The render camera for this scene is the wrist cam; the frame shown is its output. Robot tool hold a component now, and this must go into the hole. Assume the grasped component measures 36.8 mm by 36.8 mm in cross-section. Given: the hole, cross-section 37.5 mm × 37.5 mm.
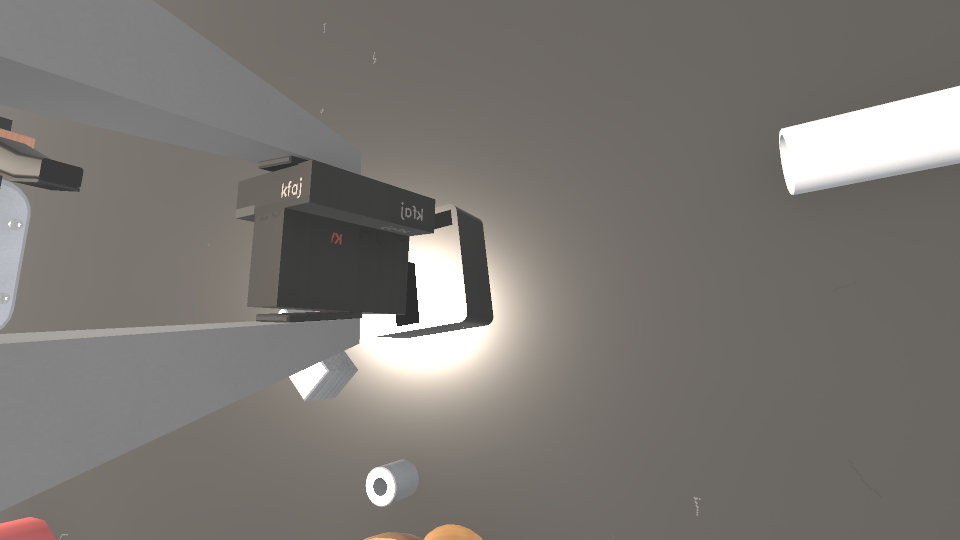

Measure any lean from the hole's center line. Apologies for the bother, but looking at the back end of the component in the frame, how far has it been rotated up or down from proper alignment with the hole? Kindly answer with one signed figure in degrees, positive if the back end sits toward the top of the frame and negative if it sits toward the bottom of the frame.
-4°

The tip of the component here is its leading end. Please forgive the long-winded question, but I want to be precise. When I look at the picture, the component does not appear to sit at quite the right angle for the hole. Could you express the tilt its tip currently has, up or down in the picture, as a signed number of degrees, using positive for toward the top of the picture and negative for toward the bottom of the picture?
+4°

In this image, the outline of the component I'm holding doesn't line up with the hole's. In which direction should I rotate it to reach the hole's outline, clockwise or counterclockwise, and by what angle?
Counterclockwise, 10°.

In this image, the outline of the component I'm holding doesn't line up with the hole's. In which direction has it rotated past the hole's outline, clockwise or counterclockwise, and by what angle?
Clockwise, 10°.

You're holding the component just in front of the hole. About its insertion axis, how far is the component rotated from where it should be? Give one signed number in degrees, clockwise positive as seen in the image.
+10°

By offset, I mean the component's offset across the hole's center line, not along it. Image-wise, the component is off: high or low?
High

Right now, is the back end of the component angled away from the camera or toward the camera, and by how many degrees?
Away from the camera, 11 degrees

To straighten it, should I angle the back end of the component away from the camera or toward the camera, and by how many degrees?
Toward the camera, 11 degrees

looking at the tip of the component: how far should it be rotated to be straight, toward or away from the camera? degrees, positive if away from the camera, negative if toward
+11°
